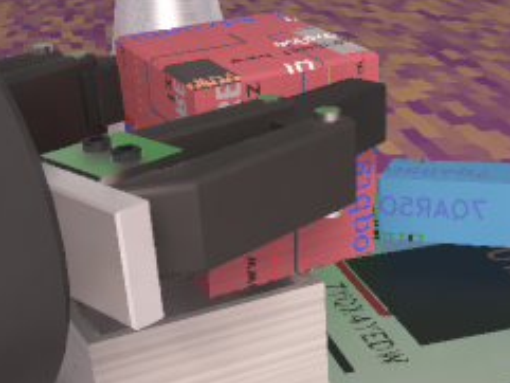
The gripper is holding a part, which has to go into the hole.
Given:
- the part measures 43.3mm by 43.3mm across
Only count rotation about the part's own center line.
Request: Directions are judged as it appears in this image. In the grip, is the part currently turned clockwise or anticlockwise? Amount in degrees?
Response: Clockwise, 16°
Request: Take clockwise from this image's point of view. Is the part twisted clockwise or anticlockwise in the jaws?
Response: Clockwise
